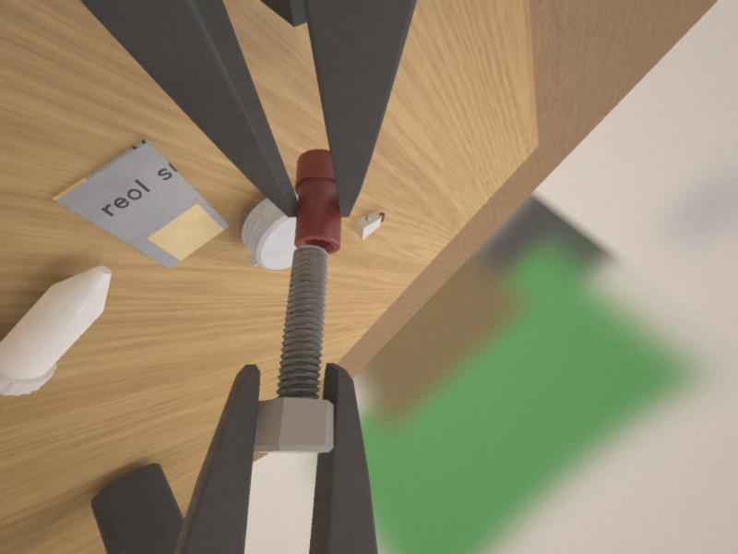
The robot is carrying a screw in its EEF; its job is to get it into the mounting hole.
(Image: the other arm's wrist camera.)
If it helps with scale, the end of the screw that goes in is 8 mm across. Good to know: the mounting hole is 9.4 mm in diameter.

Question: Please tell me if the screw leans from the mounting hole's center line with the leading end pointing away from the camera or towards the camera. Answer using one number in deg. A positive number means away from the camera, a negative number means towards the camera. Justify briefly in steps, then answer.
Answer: If it were straight, the screw would be seen about 67° from end-on
It's seen about 58° from end-on
Its rear end leans 67 - 58 = 9° towards the camera, so its leading end points away from the camera
So: 9
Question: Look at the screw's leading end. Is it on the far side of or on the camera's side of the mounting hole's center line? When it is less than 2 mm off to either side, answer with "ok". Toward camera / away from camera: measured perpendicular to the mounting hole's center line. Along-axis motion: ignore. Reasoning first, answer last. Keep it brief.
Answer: Leading end at (311, 254), mounting hole at (317, 246)
Gap along the axis ≈ 21.2 mm
Pushed straight in, it lands at (316, 173)
Its miss has a component of 69.7 px towards the camera
Scale that way ≈ 1.61 px/mm
Offset = 69.7 / 1.61 = 43.3 mm
So: camera's side
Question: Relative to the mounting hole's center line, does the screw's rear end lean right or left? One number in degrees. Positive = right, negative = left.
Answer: -1
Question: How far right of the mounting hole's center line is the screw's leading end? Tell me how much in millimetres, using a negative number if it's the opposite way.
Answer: -1.6
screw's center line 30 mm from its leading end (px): (297, 394)
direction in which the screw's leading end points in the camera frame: [0.00, -0.88, 0.48]
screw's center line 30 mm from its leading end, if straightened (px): (301, 396)
